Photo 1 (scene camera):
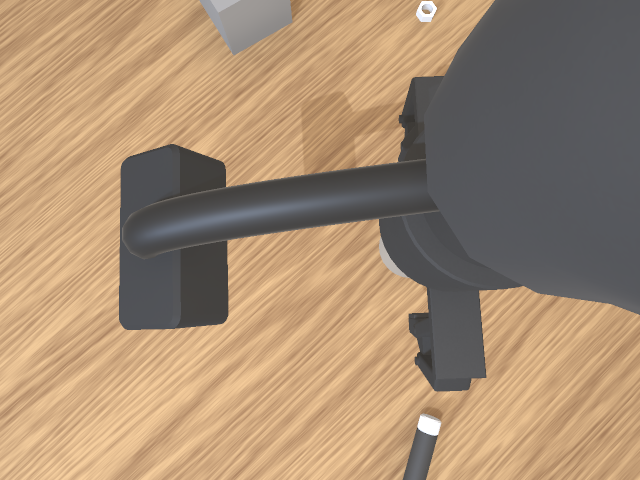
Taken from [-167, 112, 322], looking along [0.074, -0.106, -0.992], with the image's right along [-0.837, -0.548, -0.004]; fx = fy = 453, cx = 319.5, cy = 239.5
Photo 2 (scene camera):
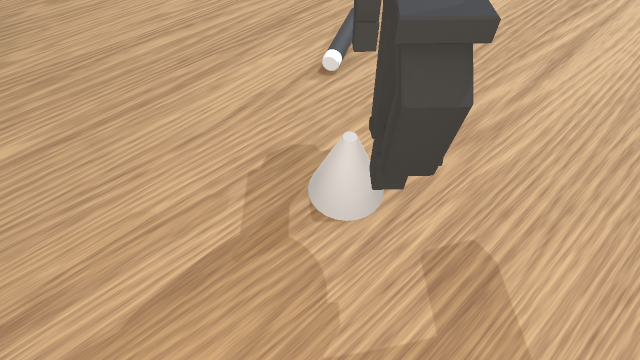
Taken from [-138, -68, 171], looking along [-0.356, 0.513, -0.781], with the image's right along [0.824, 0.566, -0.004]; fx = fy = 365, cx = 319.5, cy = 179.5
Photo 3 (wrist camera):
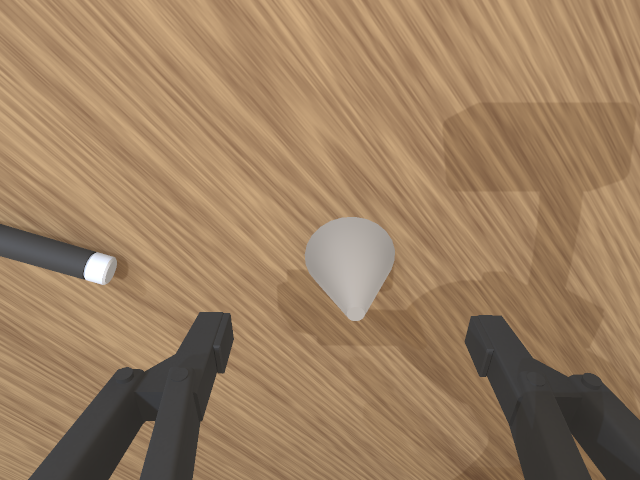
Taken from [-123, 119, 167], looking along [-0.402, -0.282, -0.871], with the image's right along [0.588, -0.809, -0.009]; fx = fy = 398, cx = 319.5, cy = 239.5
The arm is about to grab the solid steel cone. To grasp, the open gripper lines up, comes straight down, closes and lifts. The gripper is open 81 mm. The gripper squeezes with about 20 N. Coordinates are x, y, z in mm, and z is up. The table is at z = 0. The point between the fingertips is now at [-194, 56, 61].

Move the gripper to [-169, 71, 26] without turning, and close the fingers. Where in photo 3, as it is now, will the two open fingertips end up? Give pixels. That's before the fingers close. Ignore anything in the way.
[247, 206] and [457, 208]

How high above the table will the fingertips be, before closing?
26 mm

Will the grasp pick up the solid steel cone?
No
